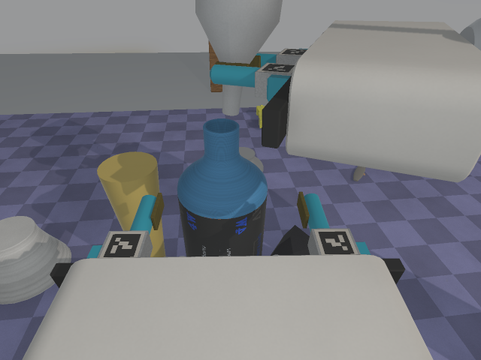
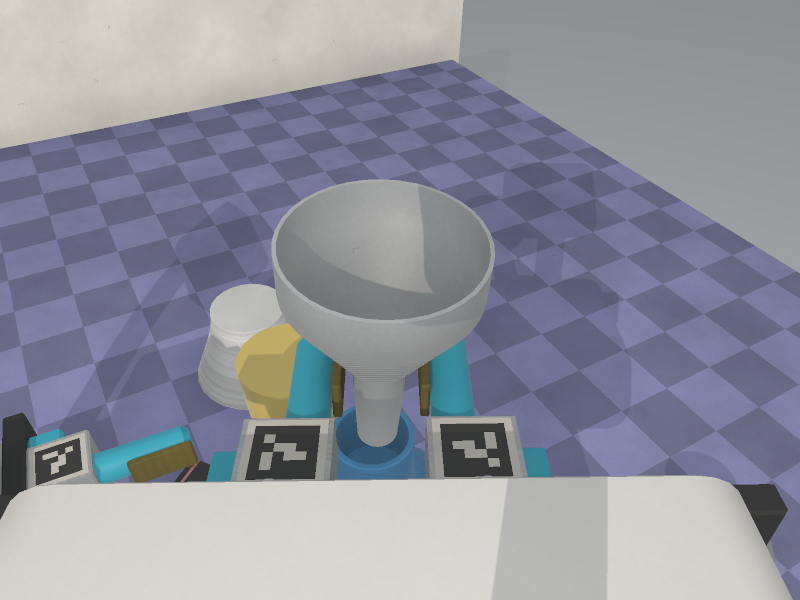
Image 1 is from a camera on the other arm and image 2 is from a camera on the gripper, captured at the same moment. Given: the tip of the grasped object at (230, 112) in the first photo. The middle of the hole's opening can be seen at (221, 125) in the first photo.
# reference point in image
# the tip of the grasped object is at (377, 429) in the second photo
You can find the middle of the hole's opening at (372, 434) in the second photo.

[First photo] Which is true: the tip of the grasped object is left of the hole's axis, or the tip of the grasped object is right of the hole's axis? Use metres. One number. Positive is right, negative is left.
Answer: +0.0057
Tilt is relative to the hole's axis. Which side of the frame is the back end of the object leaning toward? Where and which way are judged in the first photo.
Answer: Right
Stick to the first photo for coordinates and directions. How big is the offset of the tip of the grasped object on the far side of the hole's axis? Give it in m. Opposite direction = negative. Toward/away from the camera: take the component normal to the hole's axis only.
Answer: -0.0011
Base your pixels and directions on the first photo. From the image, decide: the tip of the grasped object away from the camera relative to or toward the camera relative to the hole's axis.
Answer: Toward
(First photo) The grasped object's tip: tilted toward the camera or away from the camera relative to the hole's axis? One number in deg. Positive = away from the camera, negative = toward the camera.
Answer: 0
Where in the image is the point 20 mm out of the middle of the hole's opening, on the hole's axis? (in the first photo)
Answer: (220, 93)
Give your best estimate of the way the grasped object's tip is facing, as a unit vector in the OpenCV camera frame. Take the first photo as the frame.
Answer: [-0.09, 0.81, 0.58]
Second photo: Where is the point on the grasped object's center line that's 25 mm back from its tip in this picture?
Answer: (379, 364)
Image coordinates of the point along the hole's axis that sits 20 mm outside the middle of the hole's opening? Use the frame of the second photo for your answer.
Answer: (371, 381)
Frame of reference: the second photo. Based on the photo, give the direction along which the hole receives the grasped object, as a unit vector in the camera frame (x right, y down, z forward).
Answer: [-0.02, 0.76, 0.65]
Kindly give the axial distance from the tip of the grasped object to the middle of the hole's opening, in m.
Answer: 0.0088
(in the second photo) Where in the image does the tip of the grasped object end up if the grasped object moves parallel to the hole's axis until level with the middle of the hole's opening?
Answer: (377, 451)
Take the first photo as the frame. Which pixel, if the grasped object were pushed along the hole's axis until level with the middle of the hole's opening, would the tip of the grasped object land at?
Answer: (230, 126)
